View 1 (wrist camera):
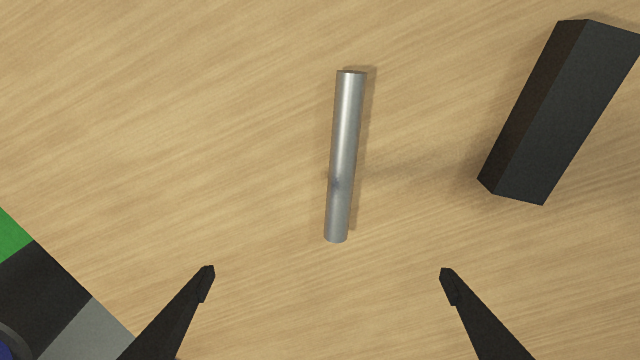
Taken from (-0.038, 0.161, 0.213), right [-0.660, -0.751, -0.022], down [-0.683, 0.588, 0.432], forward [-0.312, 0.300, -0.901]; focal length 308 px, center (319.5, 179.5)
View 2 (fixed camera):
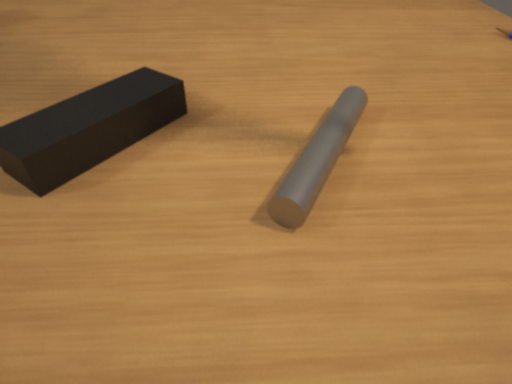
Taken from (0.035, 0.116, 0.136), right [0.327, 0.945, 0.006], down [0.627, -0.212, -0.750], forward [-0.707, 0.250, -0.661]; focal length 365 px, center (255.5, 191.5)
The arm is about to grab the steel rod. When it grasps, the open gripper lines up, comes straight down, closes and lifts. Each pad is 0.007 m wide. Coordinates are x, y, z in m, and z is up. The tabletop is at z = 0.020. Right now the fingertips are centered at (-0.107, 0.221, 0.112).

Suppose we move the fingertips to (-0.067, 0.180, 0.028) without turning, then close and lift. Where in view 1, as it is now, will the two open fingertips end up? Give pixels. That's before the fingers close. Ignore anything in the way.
(255, 95) and (417, 95)

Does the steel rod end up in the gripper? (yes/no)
yes
